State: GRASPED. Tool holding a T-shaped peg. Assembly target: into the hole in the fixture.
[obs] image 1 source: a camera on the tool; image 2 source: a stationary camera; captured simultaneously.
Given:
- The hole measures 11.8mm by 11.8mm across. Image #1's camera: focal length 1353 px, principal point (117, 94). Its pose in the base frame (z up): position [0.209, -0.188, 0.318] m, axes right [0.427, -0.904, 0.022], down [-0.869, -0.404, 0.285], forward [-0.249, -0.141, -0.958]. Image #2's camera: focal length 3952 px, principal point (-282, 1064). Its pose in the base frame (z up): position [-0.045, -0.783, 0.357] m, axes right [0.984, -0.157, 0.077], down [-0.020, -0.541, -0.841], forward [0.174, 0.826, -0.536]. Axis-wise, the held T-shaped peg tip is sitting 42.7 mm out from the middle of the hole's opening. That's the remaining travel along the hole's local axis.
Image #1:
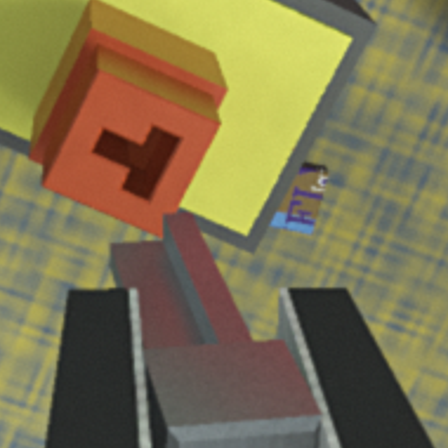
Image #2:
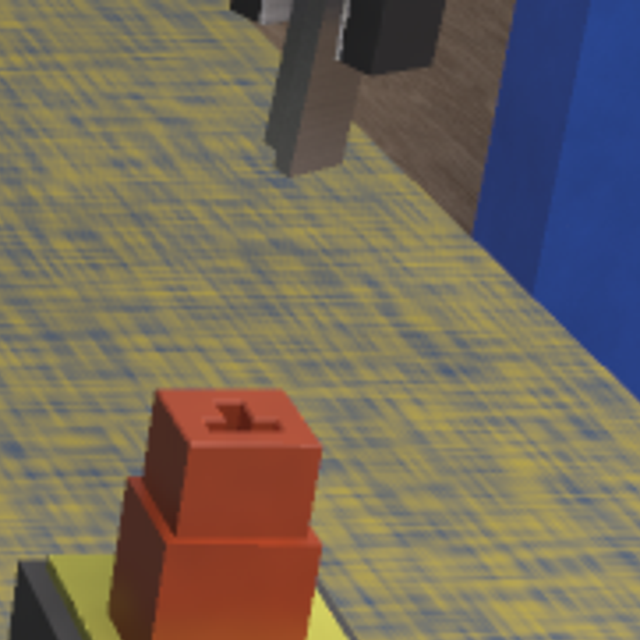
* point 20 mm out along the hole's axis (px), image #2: (257, 296)
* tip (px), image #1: (149, 251)
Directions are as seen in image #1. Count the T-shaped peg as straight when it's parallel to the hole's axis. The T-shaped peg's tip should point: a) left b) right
b
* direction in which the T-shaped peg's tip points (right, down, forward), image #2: [-0.10, 0.75, 0.65]
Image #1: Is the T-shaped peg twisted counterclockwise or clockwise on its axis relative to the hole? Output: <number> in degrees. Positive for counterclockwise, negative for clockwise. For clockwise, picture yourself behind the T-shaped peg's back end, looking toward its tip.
25
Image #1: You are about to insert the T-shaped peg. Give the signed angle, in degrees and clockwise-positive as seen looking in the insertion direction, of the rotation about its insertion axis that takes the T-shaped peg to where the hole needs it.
+25°
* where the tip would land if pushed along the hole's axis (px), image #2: (251, 416)
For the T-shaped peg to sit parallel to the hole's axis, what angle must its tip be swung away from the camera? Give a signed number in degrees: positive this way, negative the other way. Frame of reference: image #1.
4
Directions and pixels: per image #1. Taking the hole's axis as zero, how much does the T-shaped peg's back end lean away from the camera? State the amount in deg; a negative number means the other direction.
4
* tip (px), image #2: (293, 155)
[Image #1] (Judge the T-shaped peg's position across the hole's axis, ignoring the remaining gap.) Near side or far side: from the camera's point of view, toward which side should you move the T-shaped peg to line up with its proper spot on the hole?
Far side
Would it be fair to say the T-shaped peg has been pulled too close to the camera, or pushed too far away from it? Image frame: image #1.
pulled
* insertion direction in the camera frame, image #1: [-0.02, -0.29, 0.96]
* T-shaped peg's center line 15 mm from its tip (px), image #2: (312, 65)
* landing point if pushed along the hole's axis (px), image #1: (137, 145)
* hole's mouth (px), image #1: (130, 155)
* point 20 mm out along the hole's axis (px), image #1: (135, 201)
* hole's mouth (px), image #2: (238, 416)
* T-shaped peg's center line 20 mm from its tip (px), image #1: (180, 329)
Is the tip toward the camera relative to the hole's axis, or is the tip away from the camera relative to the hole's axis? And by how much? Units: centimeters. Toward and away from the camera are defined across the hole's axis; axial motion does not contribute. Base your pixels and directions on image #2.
0.05 cm away
